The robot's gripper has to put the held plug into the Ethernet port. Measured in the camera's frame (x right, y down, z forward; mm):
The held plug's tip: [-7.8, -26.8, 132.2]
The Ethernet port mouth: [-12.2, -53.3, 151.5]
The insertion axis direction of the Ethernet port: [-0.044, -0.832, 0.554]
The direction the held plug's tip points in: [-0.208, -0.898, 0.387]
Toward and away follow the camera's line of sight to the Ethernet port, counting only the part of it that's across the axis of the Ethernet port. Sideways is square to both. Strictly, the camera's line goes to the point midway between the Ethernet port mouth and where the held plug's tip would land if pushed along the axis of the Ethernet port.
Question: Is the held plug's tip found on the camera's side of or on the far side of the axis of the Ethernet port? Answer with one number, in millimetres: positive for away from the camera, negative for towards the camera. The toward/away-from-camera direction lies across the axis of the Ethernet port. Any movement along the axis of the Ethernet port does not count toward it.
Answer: -2

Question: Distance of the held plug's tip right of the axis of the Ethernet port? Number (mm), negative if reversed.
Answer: 3

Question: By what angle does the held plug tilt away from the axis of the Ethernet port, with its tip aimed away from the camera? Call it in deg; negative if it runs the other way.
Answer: -9.8

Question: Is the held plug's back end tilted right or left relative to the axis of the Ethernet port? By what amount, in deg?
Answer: 10.1° right
